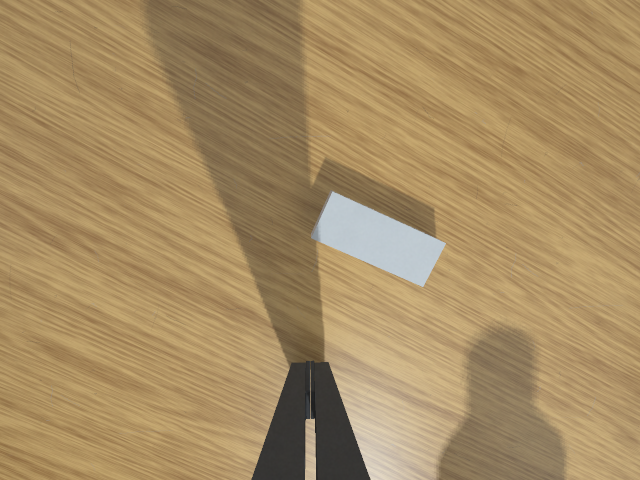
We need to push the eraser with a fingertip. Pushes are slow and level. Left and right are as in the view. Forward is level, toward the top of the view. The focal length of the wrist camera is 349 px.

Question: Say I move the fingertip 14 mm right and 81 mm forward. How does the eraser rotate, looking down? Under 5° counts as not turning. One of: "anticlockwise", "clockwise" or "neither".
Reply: clockwise
